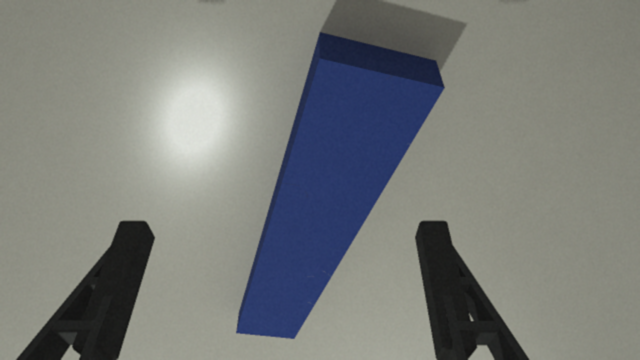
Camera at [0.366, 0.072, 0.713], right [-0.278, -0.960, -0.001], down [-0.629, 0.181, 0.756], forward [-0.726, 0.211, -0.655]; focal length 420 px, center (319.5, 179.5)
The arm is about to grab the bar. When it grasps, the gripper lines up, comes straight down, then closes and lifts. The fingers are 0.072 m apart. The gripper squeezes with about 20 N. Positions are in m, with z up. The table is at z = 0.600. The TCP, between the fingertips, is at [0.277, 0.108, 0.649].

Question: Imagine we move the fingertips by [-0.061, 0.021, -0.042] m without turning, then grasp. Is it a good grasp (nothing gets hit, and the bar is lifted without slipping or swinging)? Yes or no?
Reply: Yes
